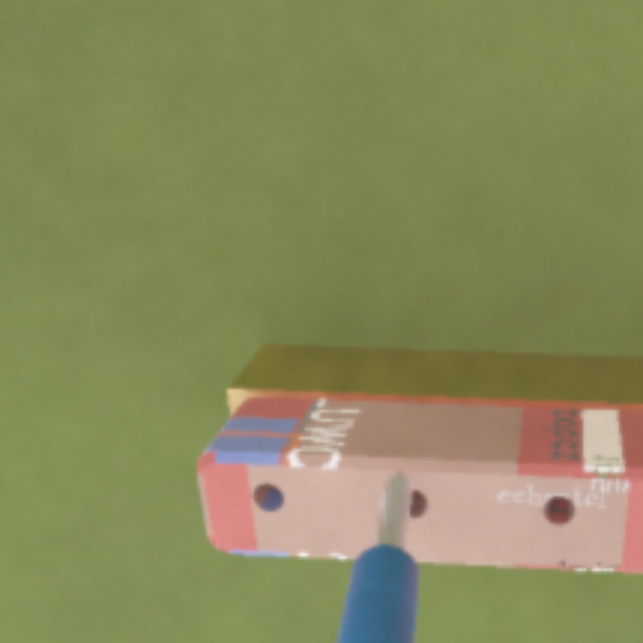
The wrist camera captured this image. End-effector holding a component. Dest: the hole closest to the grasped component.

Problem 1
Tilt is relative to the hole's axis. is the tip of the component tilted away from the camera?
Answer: yes
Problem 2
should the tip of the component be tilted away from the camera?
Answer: no
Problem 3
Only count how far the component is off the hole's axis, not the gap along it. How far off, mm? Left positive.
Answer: 3.8 mm
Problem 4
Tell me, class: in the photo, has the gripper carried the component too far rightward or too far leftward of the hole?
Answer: It has carried it too far leftward.
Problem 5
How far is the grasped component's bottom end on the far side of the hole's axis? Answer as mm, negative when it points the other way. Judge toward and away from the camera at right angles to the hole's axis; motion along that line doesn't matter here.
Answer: -5.5
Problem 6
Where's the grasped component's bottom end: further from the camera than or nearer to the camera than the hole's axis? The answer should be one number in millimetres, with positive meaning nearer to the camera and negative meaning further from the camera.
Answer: +5.5
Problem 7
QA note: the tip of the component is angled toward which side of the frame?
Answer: Left
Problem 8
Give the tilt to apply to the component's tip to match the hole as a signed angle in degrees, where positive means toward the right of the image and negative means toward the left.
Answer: +4°
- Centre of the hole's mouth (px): (412, 504)
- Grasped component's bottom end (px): (400, 472)
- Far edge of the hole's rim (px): (408, 517)
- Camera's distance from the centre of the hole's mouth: 18.1 cm
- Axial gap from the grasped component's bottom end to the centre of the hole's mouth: 0.2 mm
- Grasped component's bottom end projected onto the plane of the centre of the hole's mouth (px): (400, 472)
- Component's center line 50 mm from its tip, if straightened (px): (349, 627)
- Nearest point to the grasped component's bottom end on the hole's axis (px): (412, 504)
